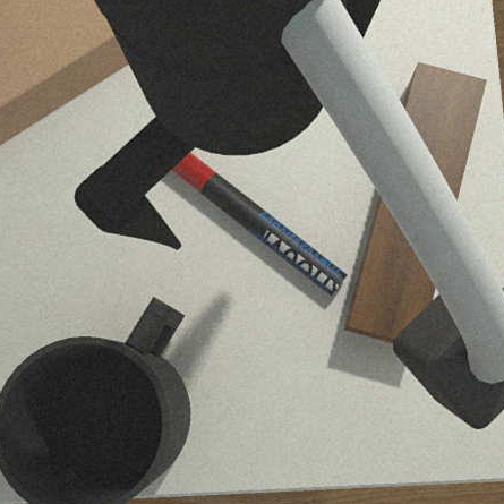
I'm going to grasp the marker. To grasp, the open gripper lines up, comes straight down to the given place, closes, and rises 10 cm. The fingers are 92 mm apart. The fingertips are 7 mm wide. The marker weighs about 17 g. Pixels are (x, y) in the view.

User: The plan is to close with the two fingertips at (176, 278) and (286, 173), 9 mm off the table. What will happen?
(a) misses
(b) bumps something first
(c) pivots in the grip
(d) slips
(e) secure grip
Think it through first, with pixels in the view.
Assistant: Way in: clear.
The fingers overlap it by 7 mm from their tips.
Width at the pads: 15 mm
Once gripped, the pads press on it about 5° from head-on.
Weight: about 17 g
Center of mass: (247, 213), 1 mm horizontally from the middle of where it's gripped
The pads can hold that.
Answer: e
